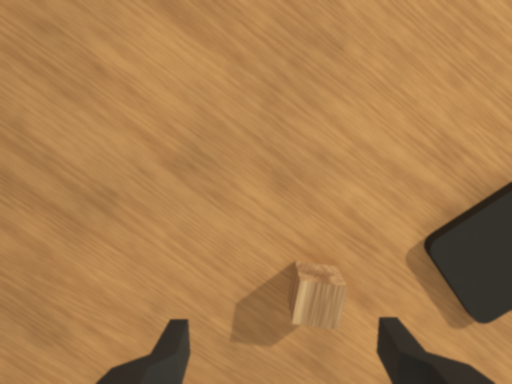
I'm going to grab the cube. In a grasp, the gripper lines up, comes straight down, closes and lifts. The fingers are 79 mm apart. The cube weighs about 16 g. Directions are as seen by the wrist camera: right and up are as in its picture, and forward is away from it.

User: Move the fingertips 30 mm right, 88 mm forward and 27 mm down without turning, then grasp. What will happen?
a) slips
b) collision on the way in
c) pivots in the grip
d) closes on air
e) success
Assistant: e

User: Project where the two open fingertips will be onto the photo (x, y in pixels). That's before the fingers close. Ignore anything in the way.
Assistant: (258, 322) and (376, 321)

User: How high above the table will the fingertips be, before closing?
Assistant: 20 mm

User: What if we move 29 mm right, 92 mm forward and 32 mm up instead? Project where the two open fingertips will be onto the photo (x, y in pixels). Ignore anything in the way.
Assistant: (258, 233) and (373, 232)

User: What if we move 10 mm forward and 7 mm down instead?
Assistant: (193, 342) and (370, 340)

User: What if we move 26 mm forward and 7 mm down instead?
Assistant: (199, 329) and (359, 327)

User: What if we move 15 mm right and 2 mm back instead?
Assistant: (223, 338) and (414, 337)
